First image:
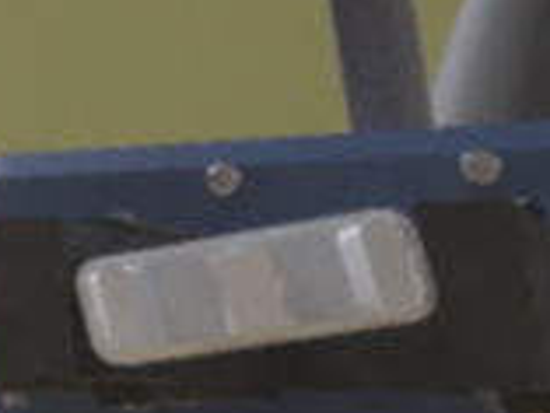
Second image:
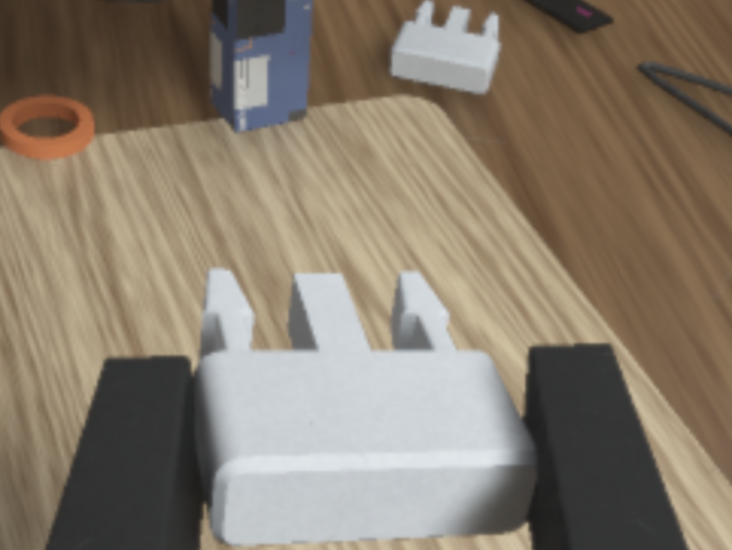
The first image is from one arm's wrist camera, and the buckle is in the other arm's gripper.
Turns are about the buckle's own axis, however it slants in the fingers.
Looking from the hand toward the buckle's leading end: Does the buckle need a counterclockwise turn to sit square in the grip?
Yes

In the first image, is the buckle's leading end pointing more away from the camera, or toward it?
Toward

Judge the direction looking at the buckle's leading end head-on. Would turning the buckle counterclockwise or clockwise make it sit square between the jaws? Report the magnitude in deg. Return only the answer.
Clockwise, 9°

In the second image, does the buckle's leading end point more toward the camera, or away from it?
Away

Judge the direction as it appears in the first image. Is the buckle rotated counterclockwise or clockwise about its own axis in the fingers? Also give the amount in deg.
Counterclockwise, 9°

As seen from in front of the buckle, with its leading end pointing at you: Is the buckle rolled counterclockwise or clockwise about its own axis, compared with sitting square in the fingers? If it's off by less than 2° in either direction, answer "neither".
Counterclockwise
